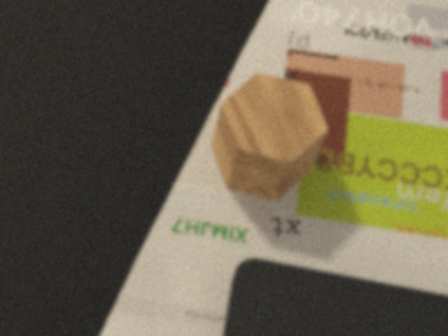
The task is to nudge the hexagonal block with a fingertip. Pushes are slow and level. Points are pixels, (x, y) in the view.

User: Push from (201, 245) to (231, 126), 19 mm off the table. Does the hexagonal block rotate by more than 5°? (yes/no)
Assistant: yes
